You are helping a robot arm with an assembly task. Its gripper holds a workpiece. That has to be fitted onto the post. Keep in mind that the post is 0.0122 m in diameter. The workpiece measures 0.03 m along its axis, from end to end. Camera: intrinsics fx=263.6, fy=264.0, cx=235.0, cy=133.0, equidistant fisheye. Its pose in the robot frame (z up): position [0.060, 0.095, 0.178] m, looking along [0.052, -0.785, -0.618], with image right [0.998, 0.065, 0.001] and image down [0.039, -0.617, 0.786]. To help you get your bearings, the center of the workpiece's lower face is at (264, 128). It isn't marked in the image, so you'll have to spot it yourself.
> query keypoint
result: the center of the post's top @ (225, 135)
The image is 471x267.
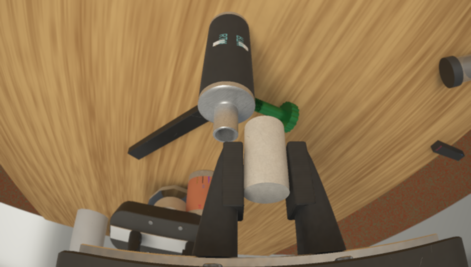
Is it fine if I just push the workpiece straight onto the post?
No. Tilt the workpiece's tail end 2° to the right, pivoting on its leading end. Move the workpiece 17.4 mm to the left and 12.3 mm away from the viewer. Then guide it straight on.
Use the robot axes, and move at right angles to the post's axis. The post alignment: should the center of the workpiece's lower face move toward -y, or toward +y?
-y
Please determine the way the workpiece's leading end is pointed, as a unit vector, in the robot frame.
[0.04, -0.03, -1.00]
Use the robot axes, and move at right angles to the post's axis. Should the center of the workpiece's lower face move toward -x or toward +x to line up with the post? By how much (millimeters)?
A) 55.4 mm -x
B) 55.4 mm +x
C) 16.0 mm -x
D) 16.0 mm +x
C
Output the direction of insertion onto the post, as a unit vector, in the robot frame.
[0.00, 0.00, -1.00]
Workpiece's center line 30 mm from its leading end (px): (266, 192)
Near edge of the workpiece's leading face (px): (265, 115)
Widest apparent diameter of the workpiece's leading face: 39 px
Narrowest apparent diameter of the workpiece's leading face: 26 px
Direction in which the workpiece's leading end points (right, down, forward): [0.04, -0.77, 0.64]
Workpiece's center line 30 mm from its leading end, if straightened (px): (269, 193)
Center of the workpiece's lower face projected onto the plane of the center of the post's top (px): (263, 117)
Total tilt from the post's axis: 3°
